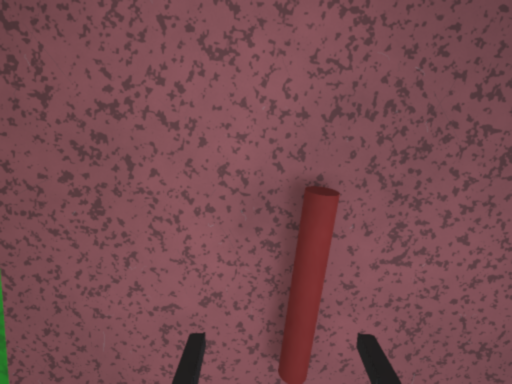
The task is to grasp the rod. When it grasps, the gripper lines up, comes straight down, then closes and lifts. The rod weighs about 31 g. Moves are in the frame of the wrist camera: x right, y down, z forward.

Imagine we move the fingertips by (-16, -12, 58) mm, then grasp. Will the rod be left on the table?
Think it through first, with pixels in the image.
Open fingertips: (195, 273) and (299, 273)
Their height above the table: 5 mm
Way in: a finger hits the rod at (309, 291).
Answer: Yes.

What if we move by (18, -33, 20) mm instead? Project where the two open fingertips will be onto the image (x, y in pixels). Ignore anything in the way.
(250, 251) and (381, 251)

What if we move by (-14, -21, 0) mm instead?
(173, 289) and (324, 290)

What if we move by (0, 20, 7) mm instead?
(208, 376) and (351, 377)
